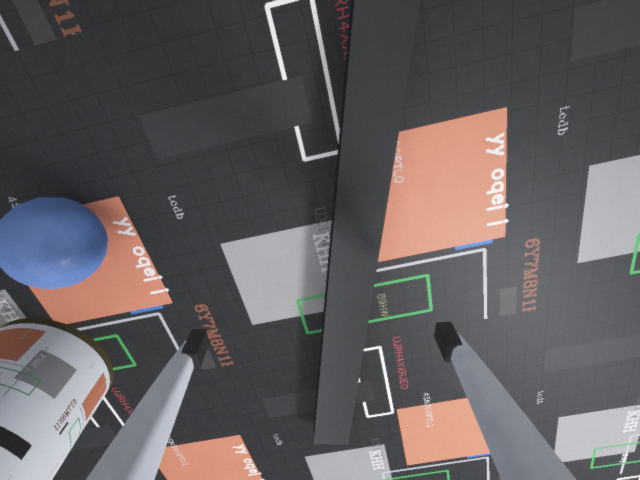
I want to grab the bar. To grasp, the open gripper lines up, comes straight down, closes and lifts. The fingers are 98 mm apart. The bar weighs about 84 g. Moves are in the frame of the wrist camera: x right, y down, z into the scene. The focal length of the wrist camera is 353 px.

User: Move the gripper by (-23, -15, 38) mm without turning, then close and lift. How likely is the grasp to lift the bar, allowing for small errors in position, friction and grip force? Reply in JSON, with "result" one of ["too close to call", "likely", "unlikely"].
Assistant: {"result": "too close to call"}

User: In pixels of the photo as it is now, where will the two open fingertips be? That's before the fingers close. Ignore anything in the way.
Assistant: (187, 289) and (368, 284)

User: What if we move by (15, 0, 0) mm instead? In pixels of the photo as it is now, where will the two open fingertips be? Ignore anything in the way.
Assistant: (243, 336) and (469, 329)
